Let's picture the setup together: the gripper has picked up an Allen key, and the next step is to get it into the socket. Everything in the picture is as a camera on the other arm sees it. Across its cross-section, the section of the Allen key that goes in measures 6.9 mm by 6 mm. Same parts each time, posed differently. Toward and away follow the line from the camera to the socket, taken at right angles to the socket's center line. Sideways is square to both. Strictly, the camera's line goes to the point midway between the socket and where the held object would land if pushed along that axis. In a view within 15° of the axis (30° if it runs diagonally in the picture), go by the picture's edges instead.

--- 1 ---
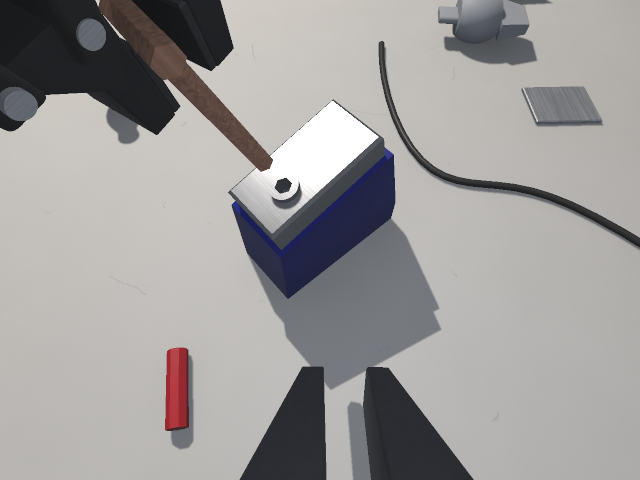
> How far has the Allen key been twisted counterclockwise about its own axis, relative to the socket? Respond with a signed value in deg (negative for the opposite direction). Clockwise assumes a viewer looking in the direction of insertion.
-2
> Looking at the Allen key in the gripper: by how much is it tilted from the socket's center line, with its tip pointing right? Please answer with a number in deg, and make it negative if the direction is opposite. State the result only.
8

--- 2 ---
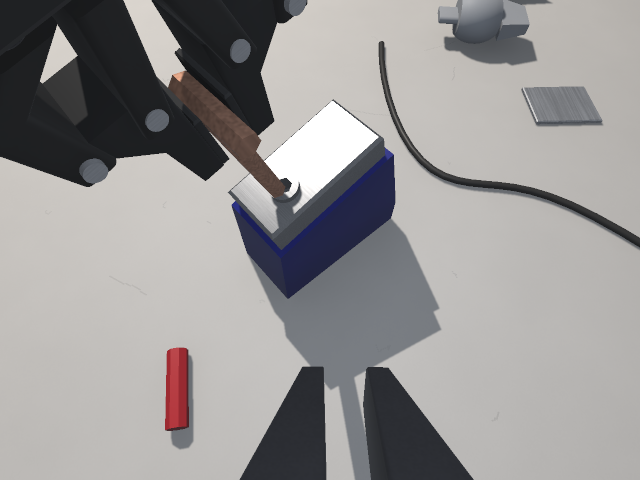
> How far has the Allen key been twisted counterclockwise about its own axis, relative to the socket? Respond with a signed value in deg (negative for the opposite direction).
1
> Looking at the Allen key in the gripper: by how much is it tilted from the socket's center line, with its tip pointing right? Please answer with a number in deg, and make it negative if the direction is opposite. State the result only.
5
